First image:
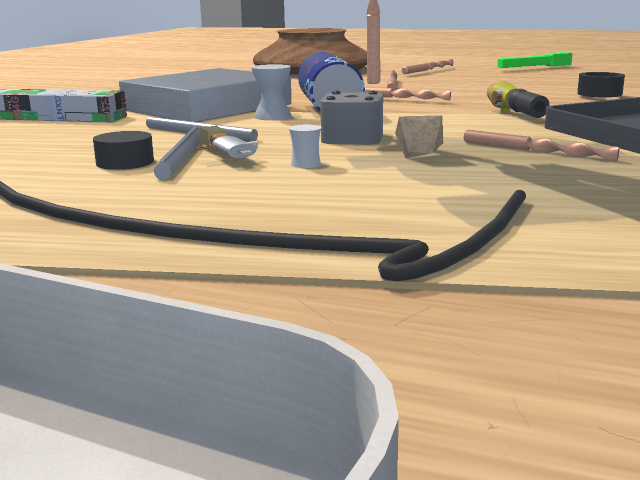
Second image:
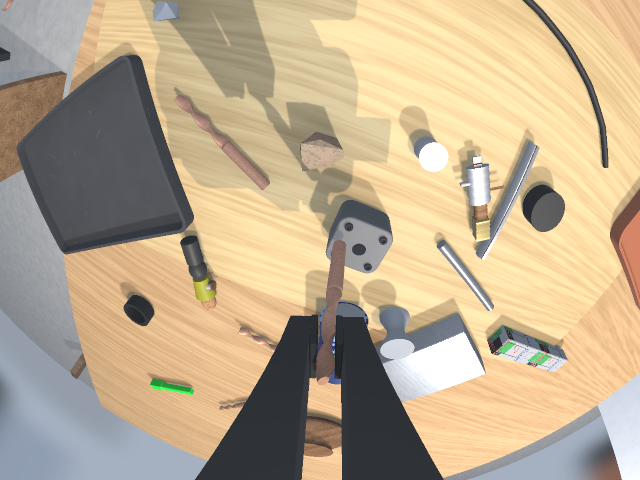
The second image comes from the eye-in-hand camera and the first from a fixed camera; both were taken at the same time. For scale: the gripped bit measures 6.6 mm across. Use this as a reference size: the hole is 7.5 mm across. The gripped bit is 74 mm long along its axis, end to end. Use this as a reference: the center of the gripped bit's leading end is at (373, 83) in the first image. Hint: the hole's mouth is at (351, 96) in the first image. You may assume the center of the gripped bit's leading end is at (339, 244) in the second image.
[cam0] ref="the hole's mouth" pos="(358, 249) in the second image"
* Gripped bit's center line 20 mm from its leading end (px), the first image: (373, 42)
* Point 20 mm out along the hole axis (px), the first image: (351, 56)
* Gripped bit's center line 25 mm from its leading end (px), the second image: (336, 278)
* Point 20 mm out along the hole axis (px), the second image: (358, 273)
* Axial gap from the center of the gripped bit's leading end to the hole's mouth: 7.0 mm
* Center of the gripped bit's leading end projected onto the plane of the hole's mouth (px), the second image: (340, 237)
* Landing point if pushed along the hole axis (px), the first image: (373, 97)
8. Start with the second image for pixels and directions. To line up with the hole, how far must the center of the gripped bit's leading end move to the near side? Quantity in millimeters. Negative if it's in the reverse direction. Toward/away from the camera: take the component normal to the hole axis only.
-6.8
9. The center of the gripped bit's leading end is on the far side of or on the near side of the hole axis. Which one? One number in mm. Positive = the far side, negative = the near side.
-6.8
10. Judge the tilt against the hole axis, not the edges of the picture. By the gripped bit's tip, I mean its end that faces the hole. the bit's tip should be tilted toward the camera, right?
no
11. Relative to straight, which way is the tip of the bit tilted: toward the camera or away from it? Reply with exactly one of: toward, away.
toward
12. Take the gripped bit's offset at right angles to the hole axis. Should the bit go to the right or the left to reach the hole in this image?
The right
